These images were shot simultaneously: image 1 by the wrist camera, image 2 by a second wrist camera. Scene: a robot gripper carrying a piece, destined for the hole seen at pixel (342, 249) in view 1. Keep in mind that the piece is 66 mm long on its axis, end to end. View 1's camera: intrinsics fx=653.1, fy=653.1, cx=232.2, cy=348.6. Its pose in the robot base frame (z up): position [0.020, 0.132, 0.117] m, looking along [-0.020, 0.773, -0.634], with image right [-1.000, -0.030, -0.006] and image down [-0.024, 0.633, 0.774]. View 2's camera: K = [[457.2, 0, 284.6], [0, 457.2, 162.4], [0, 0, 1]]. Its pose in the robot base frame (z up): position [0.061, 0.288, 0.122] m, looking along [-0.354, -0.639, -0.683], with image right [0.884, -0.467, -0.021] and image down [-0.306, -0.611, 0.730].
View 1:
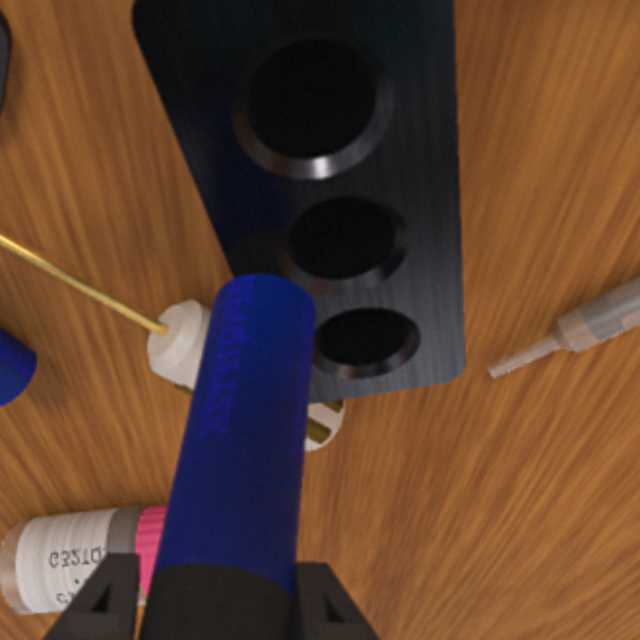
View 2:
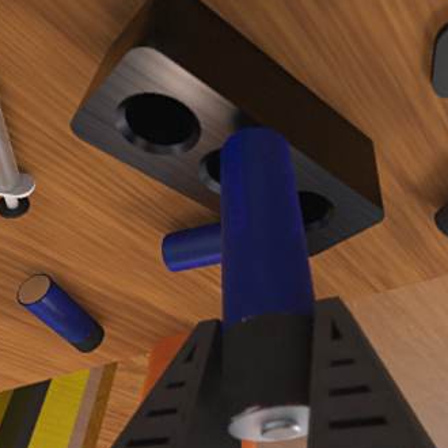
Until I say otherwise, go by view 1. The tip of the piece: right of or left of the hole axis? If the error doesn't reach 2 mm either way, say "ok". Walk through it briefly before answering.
Tip at [264, 310], hole at [342, 249]
Gap along the axis ≈ 5.6 mm
Pushed straight in, it lands at [263, 287]
Its miss has a component of 81.5 px left
Scale that way ≈ 5.7 px/mm
Offset = 81.5 / 5.7 = 14.3 mm
Final answer: Left

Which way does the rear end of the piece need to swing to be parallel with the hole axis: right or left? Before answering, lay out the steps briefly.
Tip at [264, 310]
50 mm back along its center line: [221, 591]
If it were straight, that would be at [274, 597]
The difference has a component of 50.9 px left
At about 7.77 px/mm, that's 50.9 / 7.77 = 6.6 mm
Its rear end leans asin(6.6 / 50) = 8° that way, so its tip points right
Final answer: Right

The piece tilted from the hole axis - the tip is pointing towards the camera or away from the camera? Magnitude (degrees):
Away, 2°

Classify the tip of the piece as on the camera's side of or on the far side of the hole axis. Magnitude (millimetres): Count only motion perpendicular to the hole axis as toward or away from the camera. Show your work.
View 1: tip at [264, 310], hole at [342, 249]
View 2: tip at [255, 153], hole at [236, 173]
Let g be the gap along the axis, d the offset away from view 1's camera, and s the offset to the right in view 1
s ≈ -14.3 mm
In view 1 it looks 8.3 mm out along the axis: 0.68 g + 0.73 d + 0.07 s = 8.3
In view 2 it looks -6.0 mm out along the axis: 0.75 g - 0.45 d + 0.48 s = -6.0
Solving: g = 5.6 mm, d = 7.5 mm
Final answer: Far side, 7.5 mm

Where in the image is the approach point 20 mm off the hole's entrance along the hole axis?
[355, 338]

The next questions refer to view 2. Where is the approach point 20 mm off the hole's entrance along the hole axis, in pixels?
[229, 230]

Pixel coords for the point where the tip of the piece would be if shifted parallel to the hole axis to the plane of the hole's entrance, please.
[256, 138]
